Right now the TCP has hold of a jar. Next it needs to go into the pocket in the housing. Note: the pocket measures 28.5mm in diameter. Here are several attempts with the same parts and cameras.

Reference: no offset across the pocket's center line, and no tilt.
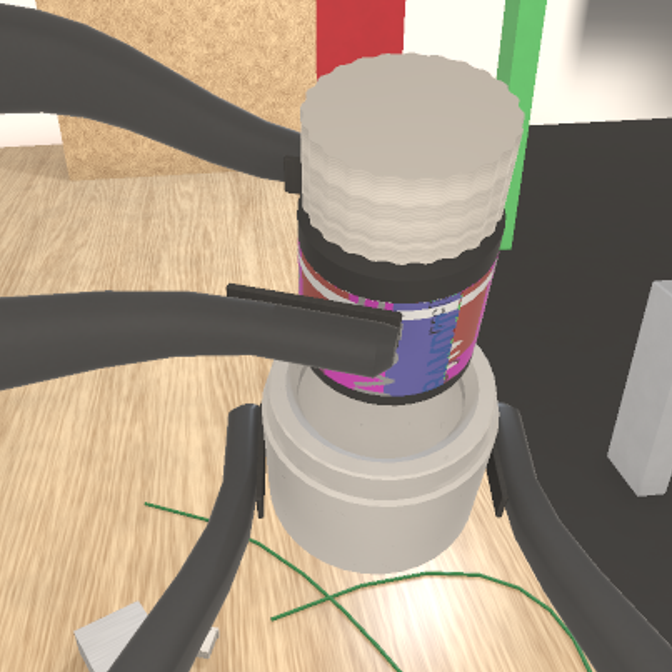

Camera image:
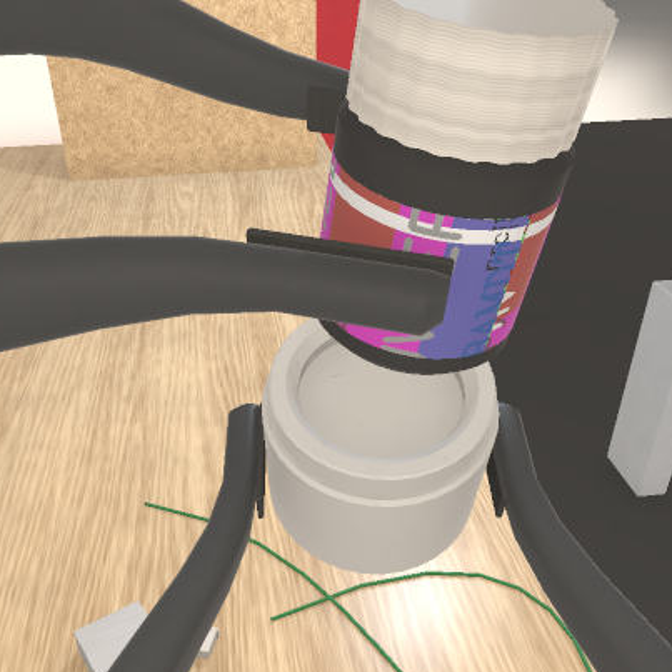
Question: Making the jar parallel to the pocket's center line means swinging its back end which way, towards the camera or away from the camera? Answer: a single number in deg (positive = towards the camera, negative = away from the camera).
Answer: 11
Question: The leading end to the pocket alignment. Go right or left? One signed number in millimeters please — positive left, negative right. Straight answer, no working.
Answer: 2.7
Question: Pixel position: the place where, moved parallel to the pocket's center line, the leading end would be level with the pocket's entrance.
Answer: (393, 418)

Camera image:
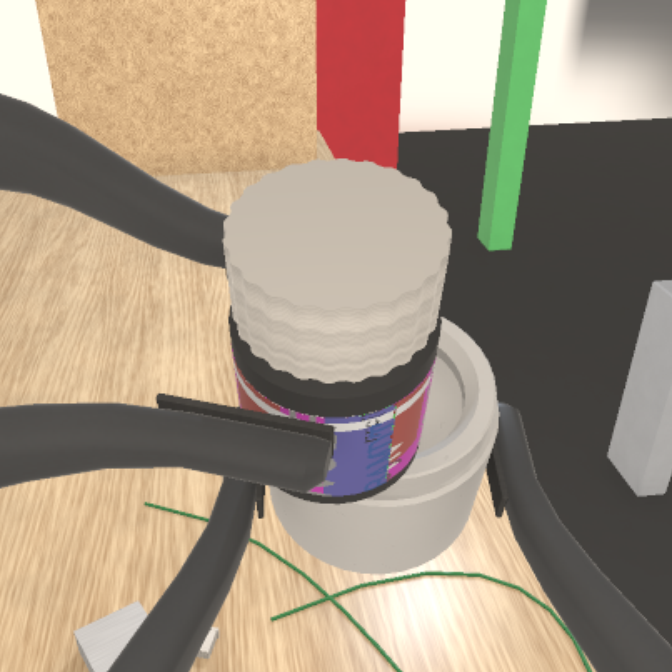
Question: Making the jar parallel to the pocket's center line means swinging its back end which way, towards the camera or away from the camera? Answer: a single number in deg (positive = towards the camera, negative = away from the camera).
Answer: 0
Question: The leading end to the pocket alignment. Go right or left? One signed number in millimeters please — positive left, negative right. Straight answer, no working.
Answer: -7.5
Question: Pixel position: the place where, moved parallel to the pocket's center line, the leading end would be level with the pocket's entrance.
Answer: (331, 444)

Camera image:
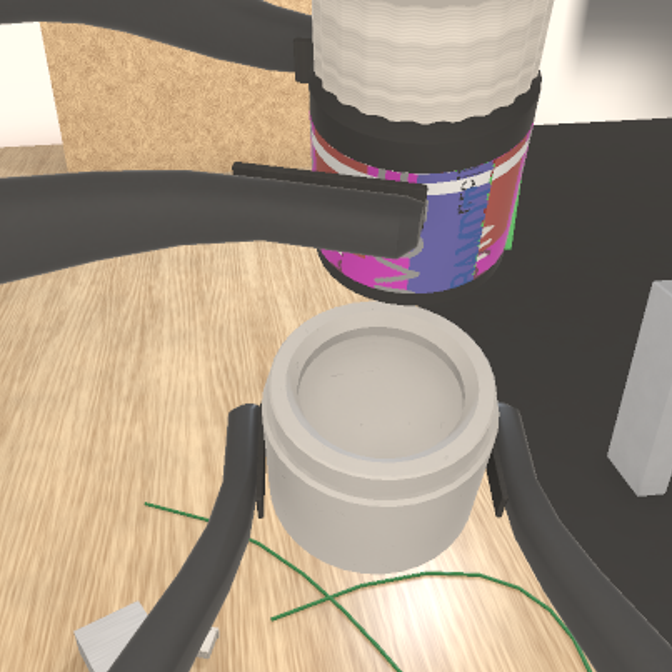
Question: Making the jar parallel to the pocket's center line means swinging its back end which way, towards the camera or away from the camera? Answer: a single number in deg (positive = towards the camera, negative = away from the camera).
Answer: -1
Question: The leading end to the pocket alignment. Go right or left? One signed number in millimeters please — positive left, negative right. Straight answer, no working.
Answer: 1.6
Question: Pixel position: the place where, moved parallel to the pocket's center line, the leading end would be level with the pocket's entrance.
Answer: (394, 357)

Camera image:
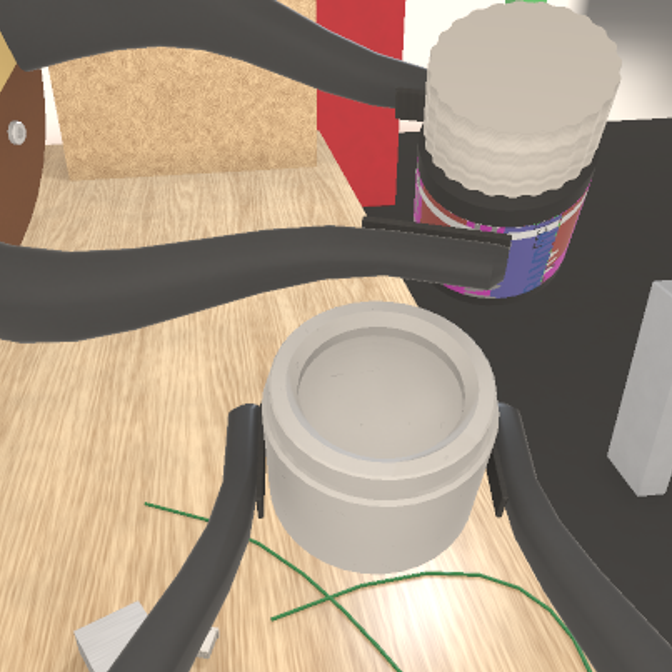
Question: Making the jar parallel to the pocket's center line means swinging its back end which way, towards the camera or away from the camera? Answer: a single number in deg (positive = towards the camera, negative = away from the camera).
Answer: -12
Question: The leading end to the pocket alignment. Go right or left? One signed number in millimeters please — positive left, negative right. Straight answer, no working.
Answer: 13.8
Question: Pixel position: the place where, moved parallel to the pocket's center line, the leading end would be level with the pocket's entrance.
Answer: (481, 269)

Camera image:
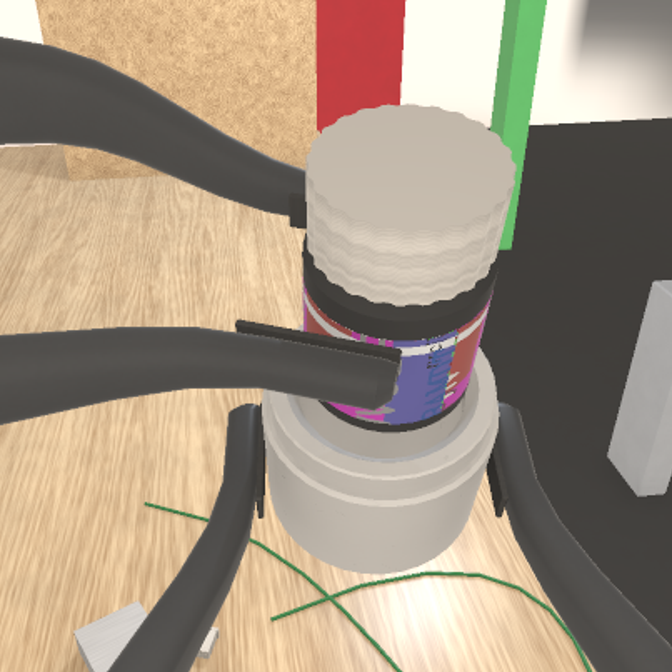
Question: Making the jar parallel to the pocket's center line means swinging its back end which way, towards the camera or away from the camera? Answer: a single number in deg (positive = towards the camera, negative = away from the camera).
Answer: 0
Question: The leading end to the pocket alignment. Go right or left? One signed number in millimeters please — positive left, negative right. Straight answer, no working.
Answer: 0.5
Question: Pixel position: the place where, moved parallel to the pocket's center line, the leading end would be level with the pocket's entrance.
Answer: (384, 380)

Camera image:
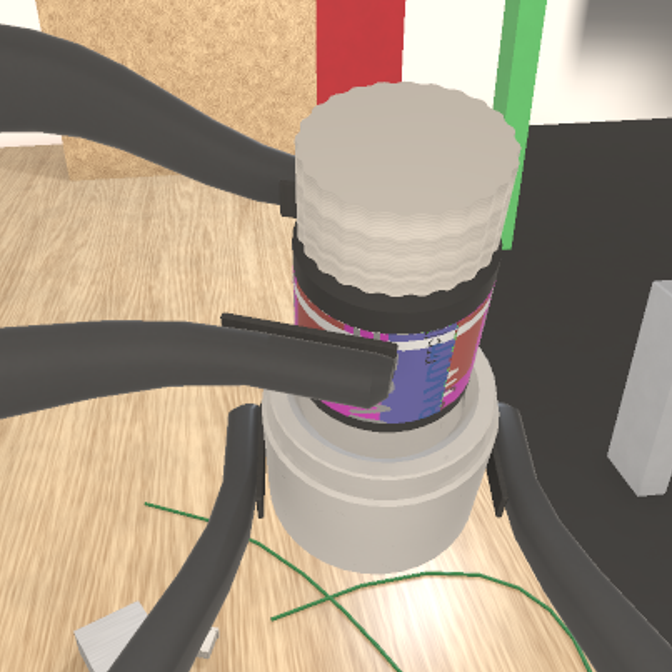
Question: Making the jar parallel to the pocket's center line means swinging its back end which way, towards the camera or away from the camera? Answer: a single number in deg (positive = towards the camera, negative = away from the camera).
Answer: 0
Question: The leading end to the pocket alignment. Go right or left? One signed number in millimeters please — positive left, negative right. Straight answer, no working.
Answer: -0.2
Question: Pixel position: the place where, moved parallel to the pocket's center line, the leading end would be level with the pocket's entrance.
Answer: (378, 397)
